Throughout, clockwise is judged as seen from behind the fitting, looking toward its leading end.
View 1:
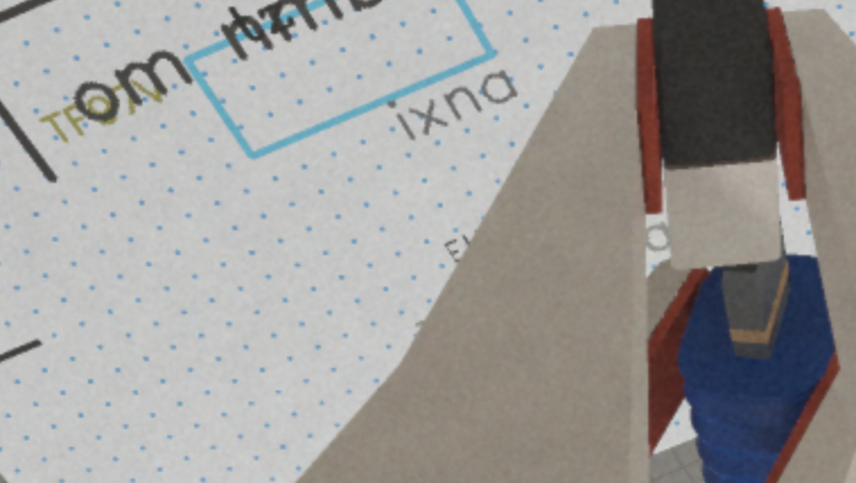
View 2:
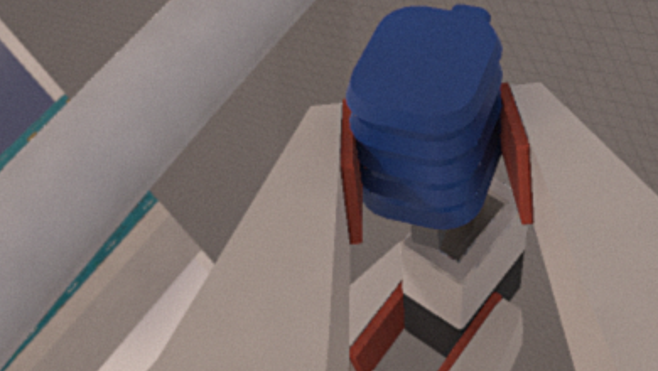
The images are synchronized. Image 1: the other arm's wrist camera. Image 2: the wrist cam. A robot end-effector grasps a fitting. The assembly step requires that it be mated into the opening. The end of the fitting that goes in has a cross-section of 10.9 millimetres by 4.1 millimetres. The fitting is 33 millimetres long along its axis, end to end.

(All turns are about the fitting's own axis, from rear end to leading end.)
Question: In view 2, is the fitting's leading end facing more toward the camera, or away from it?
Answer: Away
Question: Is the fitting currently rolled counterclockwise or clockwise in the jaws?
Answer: Clockwise
